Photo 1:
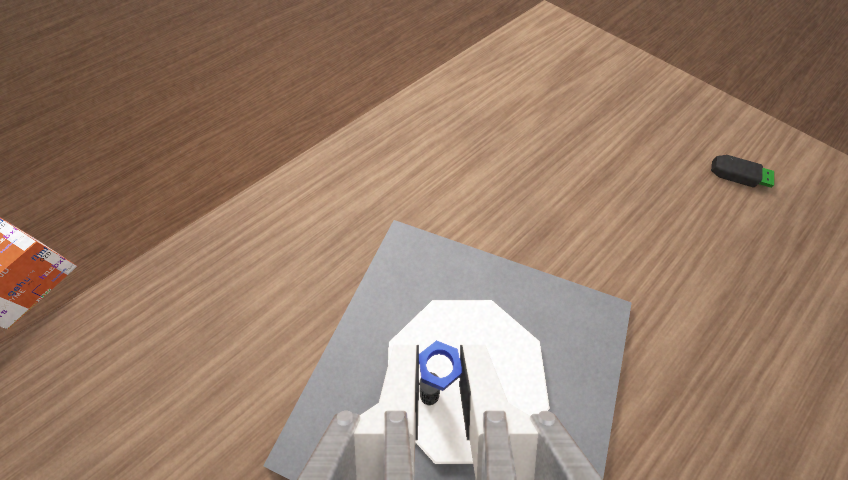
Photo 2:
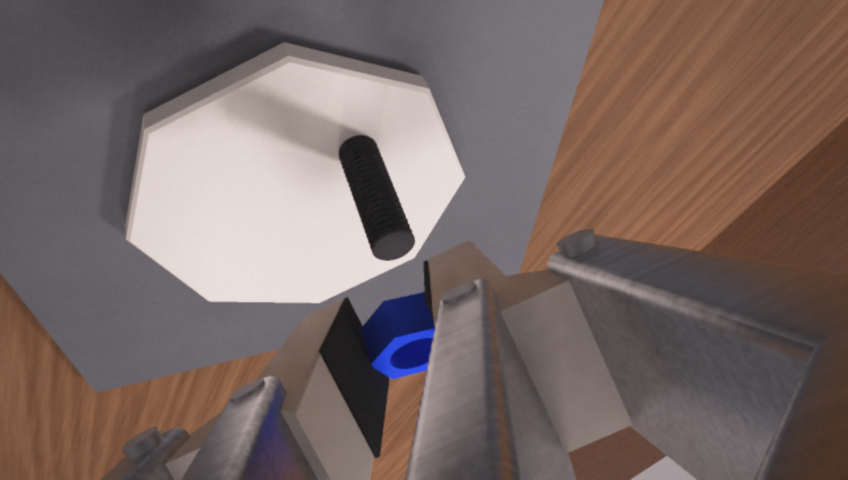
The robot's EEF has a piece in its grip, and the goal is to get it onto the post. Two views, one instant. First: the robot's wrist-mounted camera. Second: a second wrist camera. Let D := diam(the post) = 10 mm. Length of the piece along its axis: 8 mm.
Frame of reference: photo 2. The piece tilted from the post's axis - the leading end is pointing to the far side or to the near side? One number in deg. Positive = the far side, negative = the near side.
0
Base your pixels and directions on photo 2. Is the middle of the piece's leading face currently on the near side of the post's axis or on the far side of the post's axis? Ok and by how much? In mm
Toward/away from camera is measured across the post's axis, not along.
Far side, 3.7 mm
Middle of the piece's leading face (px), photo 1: (439, 367)
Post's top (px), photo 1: (430, 383)
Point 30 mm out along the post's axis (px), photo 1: (431, 367)
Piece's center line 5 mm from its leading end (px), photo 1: (439, 365)
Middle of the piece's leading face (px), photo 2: (404, 318)
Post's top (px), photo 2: (394, 246)
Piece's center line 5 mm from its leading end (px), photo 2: (411, 338)
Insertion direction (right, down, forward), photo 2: [-0.30, -0.74, 0.59]
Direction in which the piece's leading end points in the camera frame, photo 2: [-0.30, -0.74, 0.60]
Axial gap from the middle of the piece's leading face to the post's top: 15.0 mm
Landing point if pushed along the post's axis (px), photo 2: (384, 261)
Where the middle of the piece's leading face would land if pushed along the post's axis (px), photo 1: (438, 375)
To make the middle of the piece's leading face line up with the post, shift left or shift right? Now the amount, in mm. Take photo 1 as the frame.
Left, 3.6 mm
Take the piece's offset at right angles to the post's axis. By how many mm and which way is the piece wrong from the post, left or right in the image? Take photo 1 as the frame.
3.6 mm right
